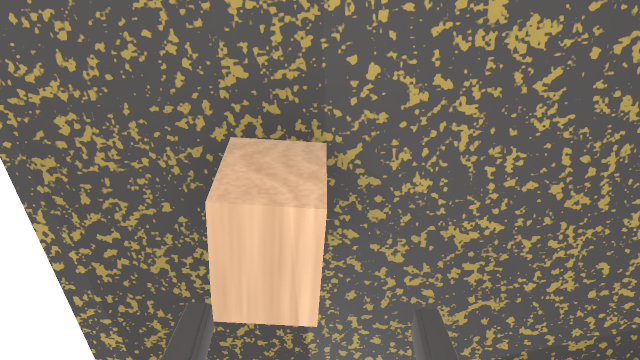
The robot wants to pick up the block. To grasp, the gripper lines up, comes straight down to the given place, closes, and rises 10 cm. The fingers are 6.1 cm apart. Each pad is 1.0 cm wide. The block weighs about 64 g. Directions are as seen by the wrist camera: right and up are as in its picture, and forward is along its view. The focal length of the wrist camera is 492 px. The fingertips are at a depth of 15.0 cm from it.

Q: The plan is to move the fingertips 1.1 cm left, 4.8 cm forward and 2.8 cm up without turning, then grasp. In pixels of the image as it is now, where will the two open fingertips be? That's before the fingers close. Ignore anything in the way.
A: (211, 213) and (362, 217)

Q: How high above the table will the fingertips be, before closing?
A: 2.0 cm

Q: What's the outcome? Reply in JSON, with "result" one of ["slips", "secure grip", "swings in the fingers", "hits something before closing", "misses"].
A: {"result": "secure grip"}

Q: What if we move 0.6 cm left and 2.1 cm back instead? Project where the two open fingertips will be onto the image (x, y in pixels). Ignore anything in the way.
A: (173, 337) and (405, 343)

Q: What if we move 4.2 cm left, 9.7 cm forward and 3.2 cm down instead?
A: (172, 325) and (293, 328)

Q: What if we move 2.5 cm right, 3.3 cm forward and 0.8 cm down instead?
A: (300, 313) and (463, 317)

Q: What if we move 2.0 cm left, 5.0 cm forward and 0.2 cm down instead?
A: (190, 286) and (340, 290)
